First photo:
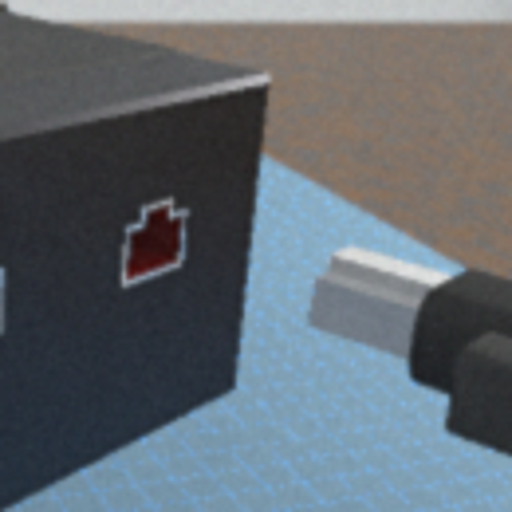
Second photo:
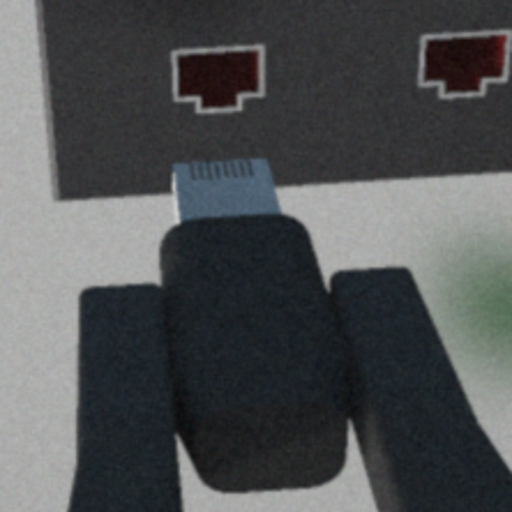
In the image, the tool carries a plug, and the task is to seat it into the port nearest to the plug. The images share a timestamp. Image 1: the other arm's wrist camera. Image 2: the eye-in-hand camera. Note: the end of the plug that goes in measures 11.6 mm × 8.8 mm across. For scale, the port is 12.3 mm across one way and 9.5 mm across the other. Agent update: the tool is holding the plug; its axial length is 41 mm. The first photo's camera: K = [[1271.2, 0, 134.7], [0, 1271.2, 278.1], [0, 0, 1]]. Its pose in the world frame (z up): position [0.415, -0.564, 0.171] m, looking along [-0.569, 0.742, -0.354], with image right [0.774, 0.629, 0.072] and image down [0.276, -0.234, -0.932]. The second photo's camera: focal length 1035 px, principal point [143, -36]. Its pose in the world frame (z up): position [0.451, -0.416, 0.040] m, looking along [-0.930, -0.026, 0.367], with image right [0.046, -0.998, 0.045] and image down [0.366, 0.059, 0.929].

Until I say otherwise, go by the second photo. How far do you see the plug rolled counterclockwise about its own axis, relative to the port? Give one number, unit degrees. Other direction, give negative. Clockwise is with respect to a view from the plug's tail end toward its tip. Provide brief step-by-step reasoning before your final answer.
Across its tip, its midline runs from [173, 186] to [266, 180]
Matched to the port, that would run from [173, 186] to [266, 180]
So it's rolled about 0°
Answer: 0
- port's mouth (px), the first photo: [154, 247]
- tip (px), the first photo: [333, 290]
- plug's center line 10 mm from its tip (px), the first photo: [403, 312]
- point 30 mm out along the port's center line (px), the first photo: [341, 309]
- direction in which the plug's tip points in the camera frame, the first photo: [-0.78, -0.27, 0.57]
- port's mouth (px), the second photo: [218, 73]
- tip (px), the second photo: [219, 183]
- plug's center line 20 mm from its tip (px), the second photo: [240, 289]
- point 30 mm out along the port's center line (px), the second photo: [246, 188]
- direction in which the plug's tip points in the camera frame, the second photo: [-0.04, -0.37, 0.93]
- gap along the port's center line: 27.0 mm
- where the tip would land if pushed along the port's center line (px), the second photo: [198, 80]
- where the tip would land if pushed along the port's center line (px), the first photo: [168, 236]
